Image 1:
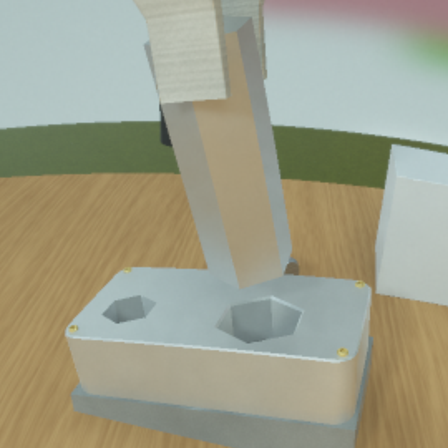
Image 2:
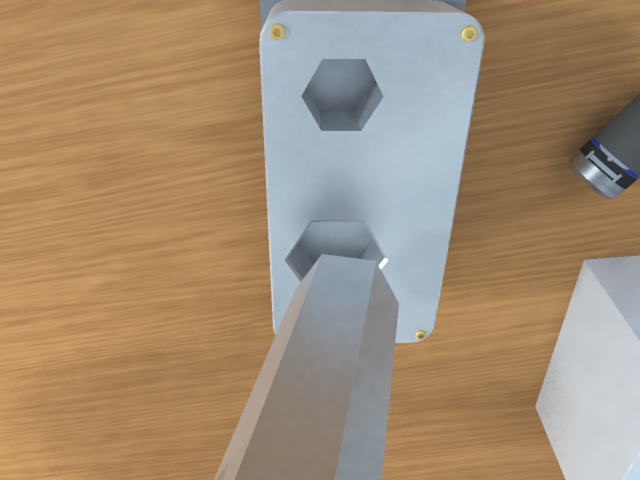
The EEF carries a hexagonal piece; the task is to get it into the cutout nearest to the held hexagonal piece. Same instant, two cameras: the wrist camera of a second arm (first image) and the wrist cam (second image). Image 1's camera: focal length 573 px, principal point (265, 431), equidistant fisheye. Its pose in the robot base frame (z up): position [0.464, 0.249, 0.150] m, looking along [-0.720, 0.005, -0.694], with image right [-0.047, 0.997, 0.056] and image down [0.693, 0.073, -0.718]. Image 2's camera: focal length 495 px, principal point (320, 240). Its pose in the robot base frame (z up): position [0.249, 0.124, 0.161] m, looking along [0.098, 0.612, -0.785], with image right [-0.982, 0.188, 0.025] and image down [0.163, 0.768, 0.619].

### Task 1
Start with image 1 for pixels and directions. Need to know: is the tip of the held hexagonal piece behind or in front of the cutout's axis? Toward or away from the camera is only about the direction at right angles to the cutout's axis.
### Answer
Behind
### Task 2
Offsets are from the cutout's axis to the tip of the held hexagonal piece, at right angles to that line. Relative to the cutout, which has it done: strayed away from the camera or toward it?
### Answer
away
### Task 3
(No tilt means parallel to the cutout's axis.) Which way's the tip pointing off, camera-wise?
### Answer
Away from the camera.
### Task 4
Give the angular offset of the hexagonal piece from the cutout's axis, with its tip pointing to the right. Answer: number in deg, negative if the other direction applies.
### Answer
6.5
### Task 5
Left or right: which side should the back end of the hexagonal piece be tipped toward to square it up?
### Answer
Right
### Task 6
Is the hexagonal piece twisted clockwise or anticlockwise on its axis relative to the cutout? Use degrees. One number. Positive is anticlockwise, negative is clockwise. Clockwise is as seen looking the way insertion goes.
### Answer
-0.6
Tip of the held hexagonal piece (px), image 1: (251, 261)
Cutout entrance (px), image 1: (260, 317)
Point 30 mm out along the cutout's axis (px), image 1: (255, 252)
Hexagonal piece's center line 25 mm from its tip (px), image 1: (239, 209)
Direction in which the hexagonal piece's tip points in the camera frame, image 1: [0.16, 0.58, 0.80]
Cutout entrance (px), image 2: (336, 259)
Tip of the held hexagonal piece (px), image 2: (346, 296)
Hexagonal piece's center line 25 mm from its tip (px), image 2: (333, 346)
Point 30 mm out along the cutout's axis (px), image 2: (341, 311)
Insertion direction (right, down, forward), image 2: [-0.03, -0.53, 0.85]
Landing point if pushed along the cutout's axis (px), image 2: (341, 254)
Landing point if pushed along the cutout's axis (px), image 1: (255, 315)
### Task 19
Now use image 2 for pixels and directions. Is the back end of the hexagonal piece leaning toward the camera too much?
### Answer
Yes
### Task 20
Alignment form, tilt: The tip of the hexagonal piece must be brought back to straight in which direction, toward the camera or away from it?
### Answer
The tip must be brought back 4.5° toward the camera.
